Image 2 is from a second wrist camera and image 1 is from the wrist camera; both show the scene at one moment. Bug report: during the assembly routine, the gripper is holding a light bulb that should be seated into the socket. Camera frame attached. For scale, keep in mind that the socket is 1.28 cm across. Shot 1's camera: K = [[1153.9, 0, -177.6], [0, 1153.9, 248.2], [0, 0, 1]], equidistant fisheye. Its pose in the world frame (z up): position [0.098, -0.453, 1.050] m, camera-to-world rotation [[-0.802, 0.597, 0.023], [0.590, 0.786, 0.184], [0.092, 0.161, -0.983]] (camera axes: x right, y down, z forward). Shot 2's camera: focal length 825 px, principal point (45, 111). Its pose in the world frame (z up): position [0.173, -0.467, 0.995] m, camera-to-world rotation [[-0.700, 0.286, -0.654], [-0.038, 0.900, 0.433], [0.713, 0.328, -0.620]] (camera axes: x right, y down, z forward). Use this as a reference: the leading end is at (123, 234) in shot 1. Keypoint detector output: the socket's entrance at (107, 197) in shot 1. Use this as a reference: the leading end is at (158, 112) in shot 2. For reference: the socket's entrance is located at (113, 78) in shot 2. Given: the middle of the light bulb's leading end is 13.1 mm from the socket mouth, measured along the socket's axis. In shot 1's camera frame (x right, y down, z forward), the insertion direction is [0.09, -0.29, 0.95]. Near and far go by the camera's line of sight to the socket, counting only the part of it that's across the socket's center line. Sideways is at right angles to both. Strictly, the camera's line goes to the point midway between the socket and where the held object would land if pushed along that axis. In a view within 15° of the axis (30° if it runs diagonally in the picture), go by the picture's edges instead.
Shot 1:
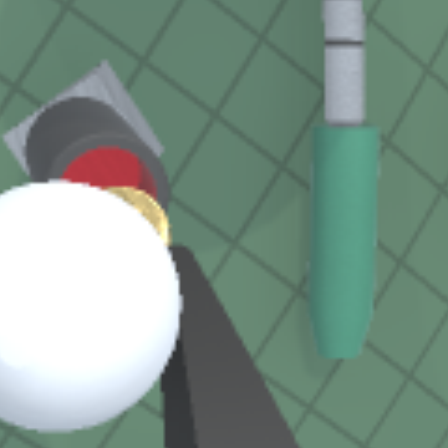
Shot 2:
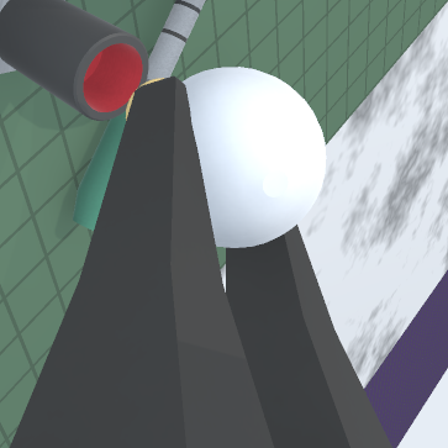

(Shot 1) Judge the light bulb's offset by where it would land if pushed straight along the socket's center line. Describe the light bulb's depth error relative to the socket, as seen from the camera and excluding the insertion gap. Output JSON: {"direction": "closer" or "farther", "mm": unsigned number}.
{"direction": "farther", "mm": 0.9}
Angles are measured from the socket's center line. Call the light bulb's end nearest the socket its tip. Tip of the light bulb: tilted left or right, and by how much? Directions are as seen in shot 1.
Right by 20°
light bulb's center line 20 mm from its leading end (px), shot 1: (74, 286)
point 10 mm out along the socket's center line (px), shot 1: (119, 218)
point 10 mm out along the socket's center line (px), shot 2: (150, 99)
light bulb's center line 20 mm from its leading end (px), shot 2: (211, 144)
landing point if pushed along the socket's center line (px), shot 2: (110, 83)
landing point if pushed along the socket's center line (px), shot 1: (106, 205)
